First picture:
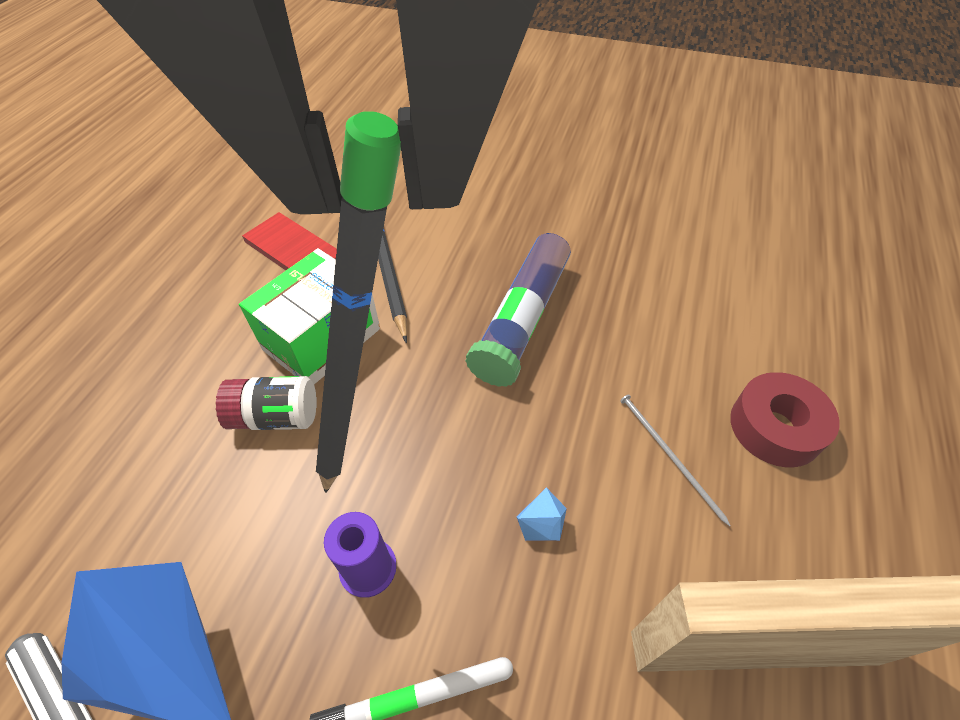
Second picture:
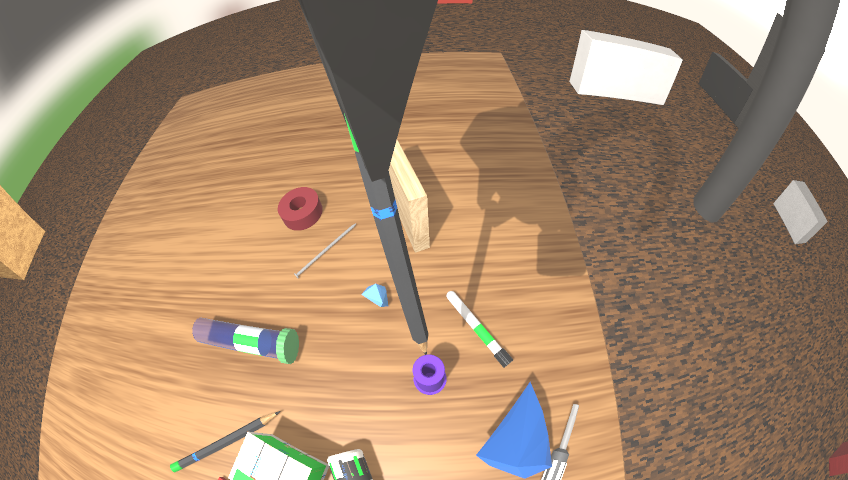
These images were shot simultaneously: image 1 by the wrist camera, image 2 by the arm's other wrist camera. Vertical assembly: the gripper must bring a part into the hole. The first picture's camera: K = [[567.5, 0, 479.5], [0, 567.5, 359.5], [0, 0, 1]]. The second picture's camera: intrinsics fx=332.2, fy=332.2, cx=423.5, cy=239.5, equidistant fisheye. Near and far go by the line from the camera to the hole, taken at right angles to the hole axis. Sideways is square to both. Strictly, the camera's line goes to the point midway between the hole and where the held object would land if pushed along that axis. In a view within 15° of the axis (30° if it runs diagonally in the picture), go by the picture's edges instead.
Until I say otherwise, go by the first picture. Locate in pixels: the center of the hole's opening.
(351, 537)

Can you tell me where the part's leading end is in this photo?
(325, 491)

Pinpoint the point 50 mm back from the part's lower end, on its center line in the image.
(336, 416)

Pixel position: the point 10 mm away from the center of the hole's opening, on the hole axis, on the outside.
(346, 529)

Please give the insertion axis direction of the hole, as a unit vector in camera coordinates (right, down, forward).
[0.01, 0.59, 0.80]

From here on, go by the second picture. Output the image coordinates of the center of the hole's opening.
(428, 369)

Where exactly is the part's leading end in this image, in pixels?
(425, 354)

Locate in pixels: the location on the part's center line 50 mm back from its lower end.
(410, 300)

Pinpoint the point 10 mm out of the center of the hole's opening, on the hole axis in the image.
(428, 366)

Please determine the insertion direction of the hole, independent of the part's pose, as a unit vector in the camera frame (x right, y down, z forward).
[0.04, 0.55, 0.83]

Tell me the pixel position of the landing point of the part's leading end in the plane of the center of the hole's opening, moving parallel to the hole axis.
(428, 369)

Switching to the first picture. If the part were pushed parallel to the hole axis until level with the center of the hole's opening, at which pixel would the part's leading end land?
(351, 537)

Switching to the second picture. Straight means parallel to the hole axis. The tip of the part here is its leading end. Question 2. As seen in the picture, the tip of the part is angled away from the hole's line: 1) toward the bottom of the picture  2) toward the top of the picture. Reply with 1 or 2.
1

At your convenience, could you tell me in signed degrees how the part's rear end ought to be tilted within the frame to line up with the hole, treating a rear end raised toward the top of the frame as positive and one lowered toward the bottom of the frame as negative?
-15°

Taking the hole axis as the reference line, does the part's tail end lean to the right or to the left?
left

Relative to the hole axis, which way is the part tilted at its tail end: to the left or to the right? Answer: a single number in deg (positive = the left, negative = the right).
6

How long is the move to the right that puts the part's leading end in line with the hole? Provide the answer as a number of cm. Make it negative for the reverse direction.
0.02
